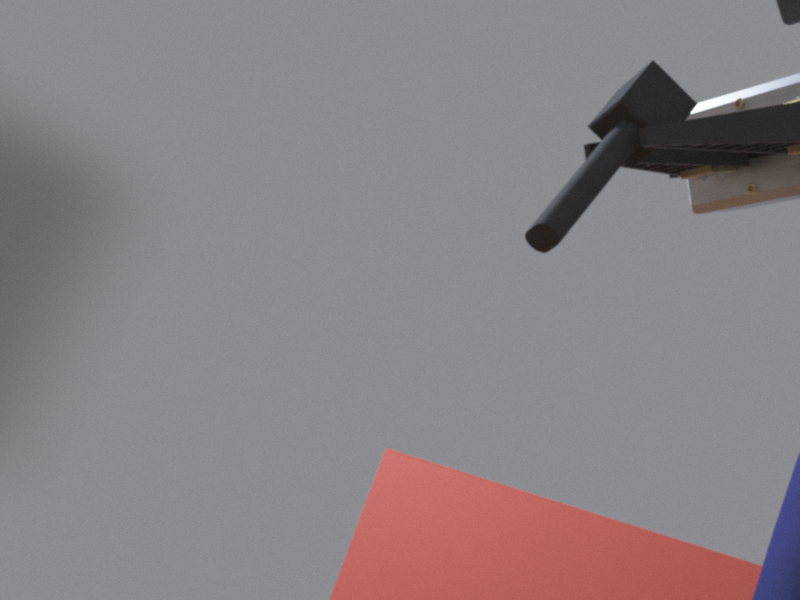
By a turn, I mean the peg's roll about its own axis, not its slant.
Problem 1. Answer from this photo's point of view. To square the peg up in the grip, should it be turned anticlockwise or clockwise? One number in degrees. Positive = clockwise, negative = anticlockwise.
17
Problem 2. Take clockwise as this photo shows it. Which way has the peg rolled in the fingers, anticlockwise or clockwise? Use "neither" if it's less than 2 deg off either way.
Anticlockwise
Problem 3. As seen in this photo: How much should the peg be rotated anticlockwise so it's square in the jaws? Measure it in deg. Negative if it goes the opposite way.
-17
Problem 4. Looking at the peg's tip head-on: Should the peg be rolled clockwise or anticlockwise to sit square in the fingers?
Clockwise
